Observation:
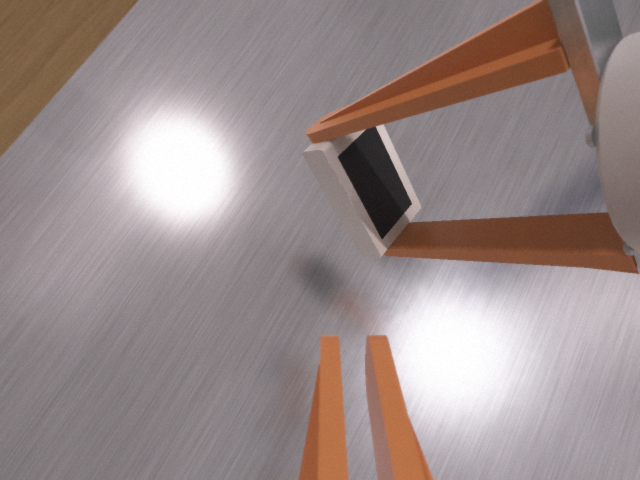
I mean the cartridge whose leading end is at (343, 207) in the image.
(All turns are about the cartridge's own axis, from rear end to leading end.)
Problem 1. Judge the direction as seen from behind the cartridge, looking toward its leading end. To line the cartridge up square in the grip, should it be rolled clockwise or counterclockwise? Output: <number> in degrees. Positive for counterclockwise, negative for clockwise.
-5
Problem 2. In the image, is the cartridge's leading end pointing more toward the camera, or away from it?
toward
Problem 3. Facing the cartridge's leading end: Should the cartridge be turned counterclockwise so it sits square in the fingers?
yes
